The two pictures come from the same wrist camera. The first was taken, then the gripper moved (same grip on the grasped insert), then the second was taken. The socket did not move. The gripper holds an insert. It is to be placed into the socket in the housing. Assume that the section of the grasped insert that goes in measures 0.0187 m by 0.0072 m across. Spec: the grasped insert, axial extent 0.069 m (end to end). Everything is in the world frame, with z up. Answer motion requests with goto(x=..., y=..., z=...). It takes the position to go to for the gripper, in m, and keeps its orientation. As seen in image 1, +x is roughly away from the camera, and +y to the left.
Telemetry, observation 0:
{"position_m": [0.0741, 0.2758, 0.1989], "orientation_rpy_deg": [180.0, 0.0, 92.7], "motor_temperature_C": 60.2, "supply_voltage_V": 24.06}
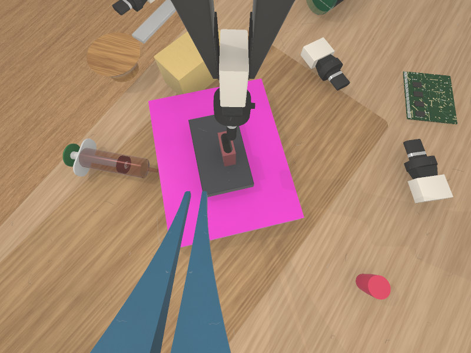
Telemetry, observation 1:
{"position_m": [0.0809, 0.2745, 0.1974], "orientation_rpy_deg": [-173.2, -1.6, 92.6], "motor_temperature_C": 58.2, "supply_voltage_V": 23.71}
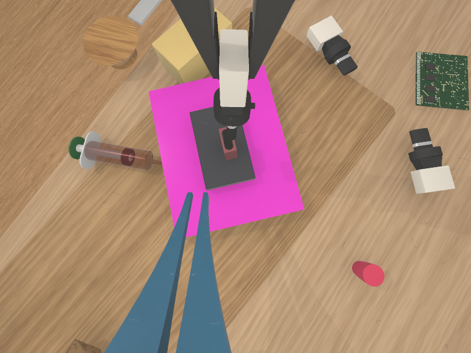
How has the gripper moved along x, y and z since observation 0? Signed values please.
[0.0068, -0.0013, -0.0015]
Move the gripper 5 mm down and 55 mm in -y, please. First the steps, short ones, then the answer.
Now at [0.0809, 0.2745, 0.1974]
Move by [0.0000, -0.0550, -0.0050]
x: 0.0809 + 0.0000 = 0.0809
y: 0.2745 - 0.0550 = 0.2195
z: 0.1974 - 0.0050 = 0.1924
Final answer: goto(x=0.0809, y=0.2195, z=0.1924)
